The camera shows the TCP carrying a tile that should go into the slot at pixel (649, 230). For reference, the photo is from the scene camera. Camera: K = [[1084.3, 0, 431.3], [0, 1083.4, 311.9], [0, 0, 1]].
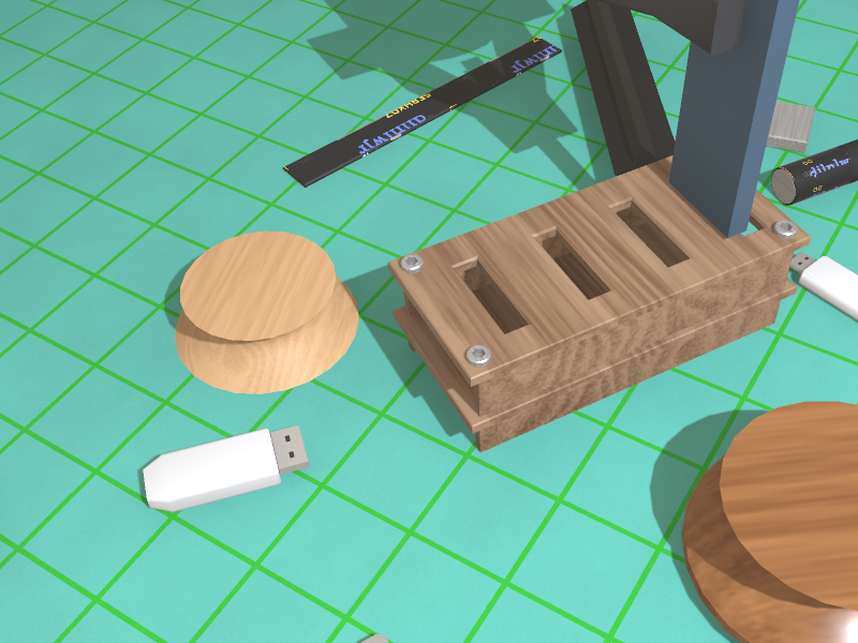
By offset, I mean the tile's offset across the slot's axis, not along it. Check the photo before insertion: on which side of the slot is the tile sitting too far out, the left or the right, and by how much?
The right, 15.8 mm
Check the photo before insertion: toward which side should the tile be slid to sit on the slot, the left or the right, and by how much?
The left, 15.8 mm
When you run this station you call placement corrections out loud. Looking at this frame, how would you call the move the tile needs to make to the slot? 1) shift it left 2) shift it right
1
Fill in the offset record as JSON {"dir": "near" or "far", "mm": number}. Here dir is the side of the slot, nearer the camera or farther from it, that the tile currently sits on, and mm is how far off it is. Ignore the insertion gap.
{"dir": "far", "mm": 12.8}
